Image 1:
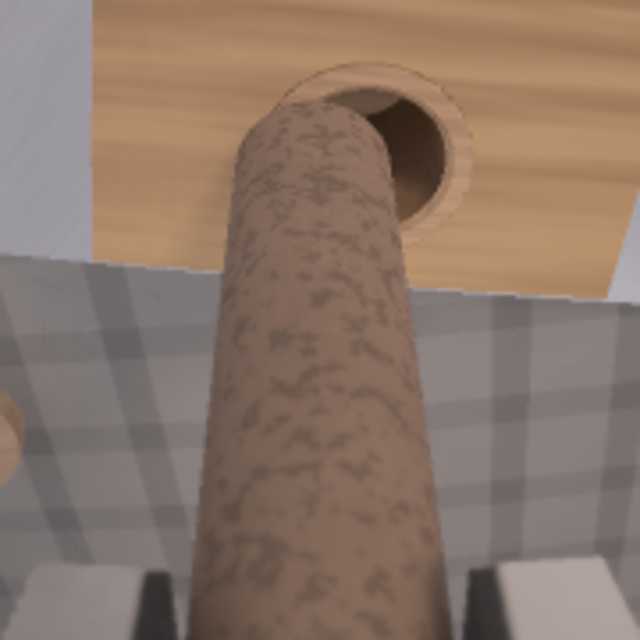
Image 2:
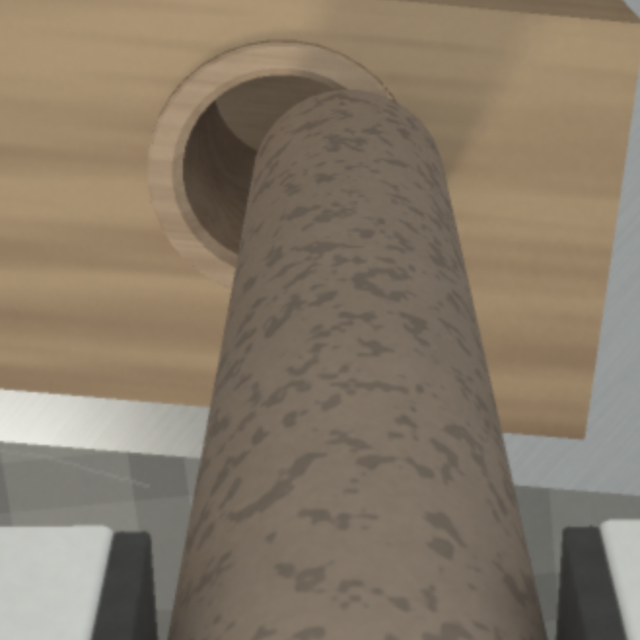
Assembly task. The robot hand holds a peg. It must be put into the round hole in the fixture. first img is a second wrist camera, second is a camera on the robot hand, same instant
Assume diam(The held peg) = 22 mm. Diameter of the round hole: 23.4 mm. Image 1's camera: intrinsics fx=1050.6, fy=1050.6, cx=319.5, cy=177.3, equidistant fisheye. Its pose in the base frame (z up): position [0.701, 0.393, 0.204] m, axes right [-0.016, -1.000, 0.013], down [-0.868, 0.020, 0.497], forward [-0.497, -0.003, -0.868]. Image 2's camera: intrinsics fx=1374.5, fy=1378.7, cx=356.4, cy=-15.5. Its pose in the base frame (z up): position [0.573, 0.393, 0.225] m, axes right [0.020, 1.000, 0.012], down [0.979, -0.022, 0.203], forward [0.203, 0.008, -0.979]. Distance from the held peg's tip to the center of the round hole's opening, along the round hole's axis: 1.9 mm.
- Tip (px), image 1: (312, 171)
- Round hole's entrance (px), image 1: (366, 166)
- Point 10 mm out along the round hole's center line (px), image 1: (370, 202)
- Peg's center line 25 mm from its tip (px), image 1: (314, 272)
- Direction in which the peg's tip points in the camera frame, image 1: [-0.01, -0.50, 0.87]
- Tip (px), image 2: (348, 182)
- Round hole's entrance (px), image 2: (282, 174)
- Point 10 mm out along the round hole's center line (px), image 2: (278, 205)
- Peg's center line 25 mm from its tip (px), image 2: (350, 270)
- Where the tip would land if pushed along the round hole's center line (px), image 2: (348, 176)
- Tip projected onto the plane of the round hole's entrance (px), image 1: (312, 164)

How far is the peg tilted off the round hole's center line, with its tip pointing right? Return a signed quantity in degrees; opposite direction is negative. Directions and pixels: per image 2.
0

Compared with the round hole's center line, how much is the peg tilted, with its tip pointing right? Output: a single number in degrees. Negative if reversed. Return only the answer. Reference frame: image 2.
0

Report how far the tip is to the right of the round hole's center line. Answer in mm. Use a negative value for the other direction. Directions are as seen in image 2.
8

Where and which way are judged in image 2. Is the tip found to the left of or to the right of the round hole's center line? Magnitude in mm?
8 mm right
